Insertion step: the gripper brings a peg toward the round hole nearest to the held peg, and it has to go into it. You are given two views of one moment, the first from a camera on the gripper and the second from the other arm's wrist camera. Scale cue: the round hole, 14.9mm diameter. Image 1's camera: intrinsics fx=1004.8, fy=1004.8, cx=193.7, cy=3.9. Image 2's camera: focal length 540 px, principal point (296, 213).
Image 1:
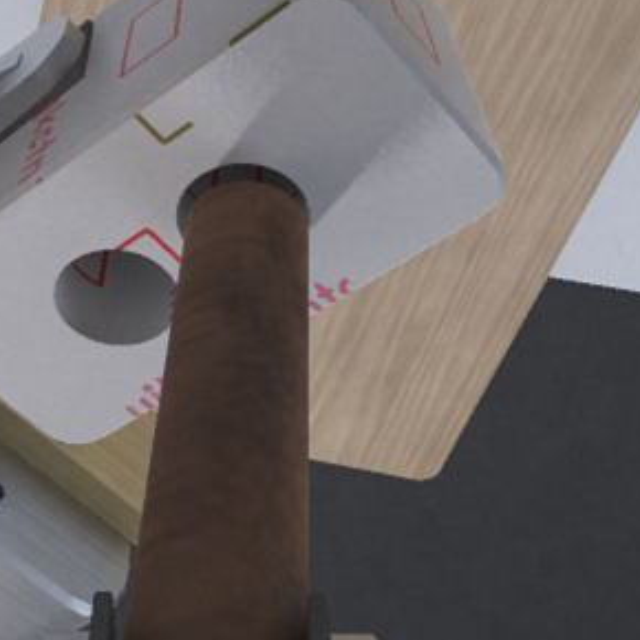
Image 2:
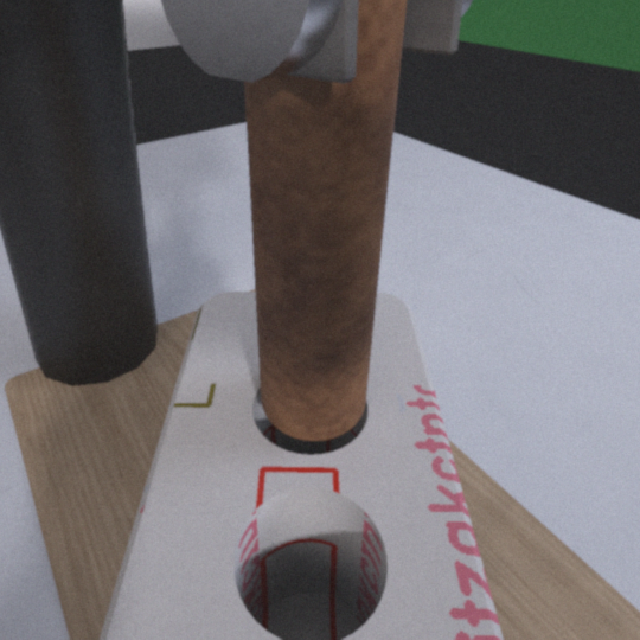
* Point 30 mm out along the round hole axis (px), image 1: (243, 446)
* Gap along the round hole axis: 0.6 mm
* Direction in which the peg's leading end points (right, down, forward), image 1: [0.10, -0.51, 0.86]
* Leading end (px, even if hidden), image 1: (247, 222)
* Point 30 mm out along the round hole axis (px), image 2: (311, 194)
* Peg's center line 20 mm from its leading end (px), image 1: (236, 370)
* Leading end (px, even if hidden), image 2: (313, 399)
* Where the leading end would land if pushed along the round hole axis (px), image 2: (313, 403)
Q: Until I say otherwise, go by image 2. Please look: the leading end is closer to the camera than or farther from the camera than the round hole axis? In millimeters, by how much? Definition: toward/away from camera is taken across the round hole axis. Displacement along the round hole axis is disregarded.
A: 0.4 mm farther
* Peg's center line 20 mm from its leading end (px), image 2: (316, 277)
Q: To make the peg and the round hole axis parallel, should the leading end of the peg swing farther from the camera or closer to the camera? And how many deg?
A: 4.9° closer
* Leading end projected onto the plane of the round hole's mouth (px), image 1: (247, 218)
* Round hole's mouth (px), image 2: (310, 405)
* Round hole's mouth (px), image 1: (242, 218)
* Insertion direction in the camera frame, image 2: [0.01, 0.89, 0.45]
